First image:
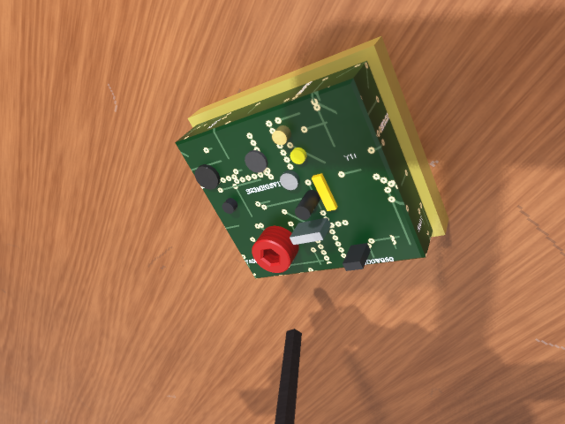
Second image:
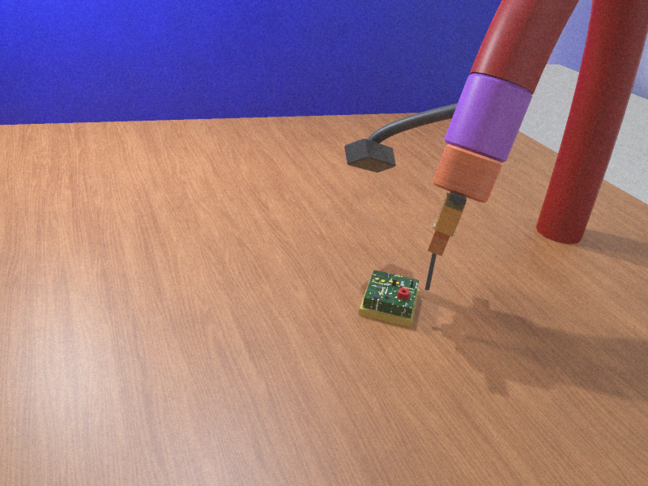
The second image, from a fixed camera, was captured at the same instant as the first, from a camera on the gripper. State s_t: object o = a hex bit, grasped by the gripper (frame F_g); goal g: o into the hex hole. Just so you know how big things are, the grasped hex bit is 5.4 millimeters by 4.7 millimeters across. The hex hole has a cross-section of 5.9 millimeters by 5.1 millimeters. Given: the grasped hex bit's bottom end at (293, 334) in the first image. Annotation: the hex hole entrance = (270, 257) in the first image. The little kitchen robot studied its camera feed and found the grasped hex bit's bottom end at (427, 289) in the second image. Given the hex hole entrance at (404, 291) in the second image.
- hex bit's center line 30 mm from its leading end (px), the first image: (285, 416)
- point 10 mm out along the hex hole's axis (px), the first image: (256, 279)
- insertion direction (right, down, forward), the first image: [0.38, -0.55, 0.74]
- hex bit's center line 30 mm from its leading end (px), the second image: (432, 262)
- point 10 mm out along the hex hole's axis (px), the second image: (405, 283)
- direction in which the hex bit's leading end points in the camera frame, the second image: [-0.16, 0.97, 0.19]
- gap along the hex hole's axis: 8.0 mm
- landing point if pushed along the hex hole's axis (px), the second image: (425, 296)
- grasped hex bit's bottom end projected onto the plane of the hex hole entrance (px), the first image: (303, 316)

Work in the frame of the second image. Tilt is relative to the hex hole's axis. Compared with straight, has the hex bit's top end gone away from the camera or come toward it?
Away

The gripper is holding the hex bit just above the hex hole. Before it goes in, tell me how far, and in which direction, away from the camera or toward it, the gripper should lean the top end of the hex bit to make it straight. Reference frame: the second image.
20 degrees, toward the camera
